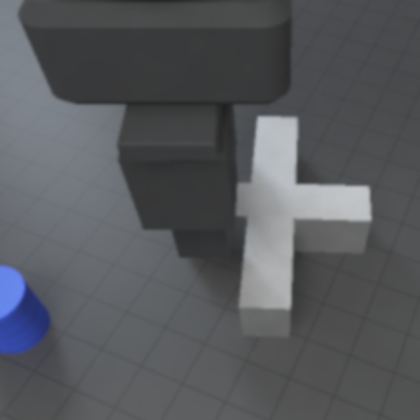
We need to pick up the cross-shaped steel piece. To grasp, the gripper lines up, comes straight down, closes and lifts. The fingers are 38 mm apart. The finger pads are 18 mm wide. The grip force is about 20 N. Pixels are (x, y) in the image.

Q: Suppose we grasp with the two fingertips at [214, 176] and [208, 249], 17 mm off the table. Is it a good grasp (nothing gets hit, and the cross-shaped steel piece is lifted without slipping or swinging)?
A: Yes
